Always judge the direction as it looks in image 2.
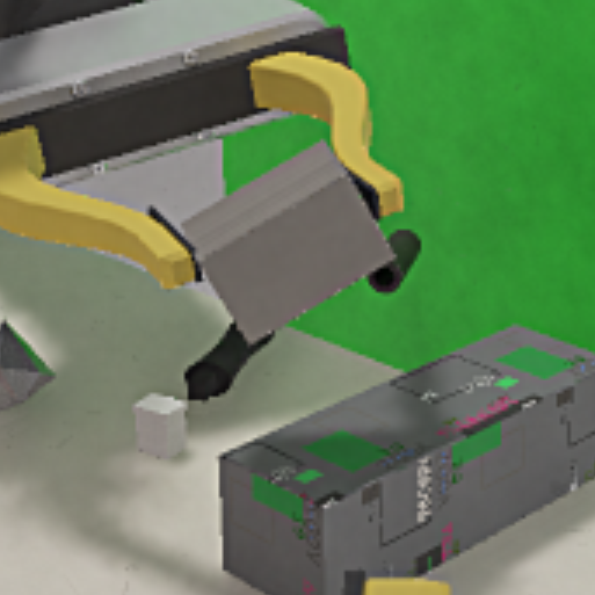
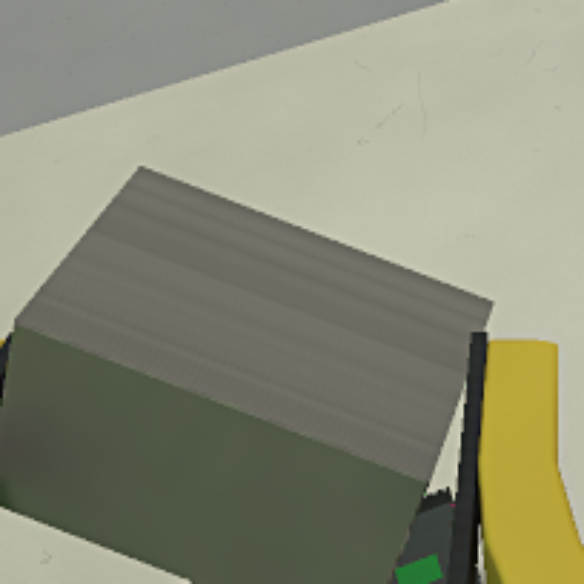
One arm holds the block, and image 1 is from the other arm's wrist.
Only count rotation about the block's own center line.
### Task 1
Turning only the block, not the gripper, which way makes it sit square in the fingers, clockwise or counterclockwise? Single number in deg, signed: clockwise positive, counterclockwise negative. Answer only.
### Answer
-18.1
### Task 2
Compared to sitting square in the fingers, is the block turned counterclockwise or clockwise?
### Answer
Clockwise
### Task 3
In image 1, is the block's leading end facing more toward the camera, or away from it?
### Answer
Toward
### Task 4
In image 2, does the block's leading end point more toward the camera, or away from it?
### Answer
Away
